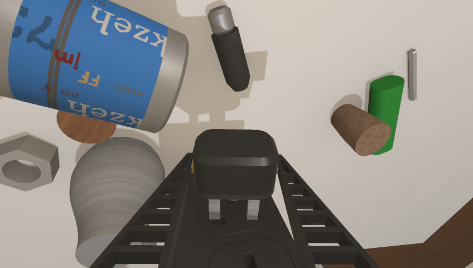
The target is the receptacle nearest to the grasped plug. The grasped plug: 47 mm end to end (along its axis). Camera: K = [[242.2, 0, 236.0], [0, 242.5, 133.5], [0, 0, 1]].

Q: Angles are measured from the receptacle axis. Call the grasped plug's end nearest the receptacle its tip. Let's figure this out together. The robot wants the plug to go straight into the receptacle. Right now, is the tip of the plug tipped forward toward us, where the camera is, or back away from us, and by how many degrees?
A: Forward toward us, 4 degrees.

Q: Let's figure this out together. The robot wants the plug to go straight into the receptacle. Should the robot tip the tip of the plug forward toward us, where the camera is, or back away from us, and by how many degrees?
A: Back away from us, 4 degrees.

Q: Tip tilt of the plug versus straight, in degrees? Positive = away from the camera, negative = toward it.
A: -4°

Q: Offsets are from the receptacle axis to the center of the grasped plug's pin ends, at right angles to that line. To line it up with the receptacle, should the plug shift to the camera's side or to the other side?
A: the other side

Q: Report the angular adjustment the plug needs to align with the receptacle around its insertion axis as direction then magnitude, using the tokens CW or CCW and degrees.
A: CCW 15

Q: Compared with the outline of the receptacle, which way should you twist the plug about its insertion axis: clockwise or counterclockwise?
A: Twist it counterclockwise.

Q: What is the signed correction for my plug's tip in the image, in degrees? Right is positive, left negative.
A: -4°

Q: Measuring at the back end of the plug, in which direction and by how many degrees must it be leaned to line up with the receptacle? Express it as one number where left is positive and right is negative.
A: -4°

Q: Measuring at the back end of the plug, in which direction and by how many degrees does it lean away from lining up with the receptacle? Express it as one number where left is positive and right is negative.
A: +4°
